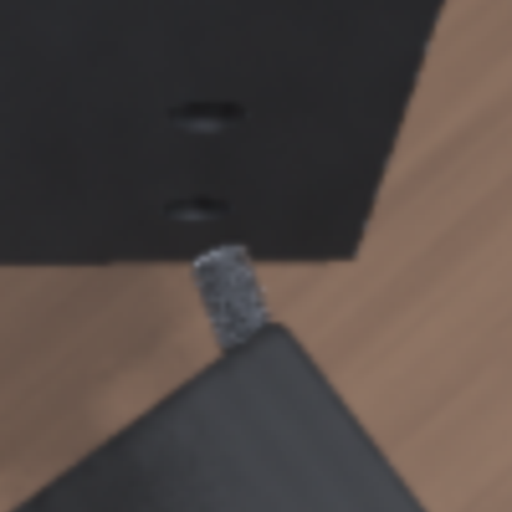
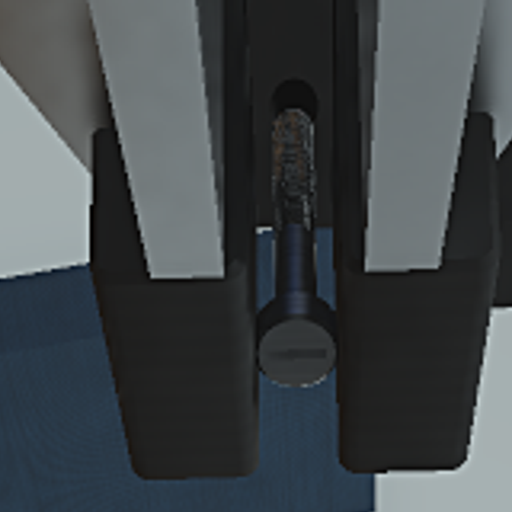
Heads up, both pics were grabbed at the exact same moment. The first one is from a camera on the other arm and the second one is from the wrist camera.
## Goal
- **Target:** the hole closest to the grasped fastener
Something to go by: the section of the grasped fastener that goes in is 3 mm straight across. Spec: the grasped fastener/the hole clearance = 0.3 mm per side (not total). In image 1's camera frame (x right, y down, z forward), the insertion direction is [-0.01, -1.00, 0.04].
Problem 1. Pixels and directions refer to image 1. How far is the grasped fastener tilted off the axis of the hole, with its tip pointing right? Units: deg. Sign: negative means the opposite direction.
-20
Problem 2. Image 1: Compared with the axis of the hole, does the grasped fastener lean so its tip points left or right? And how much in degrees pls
20° left
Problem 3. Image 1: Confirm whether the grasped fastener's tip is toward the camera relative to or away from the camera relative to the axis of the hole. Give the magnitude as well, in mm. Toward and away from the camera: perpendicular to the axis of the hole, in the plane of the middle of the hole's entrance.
0.1 mm away
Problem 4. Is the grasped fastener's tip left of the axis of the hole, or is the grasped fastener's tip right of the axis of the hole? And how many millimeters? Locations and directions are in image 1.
0.9 mm right
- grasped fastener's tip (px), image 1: [217, 258]
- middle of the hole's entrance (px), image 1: [197, 209]
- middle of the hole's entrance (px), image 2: [294, 106]
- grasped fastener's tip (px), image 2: [293, 128]
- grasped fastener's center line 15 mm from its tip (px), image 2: [295, 257]
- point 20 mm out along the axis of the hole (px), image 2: [295, 173]
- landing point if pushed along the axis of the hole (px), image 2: [292, 121]
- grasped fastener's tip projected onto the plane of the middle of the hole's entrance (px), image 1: [217, 210]
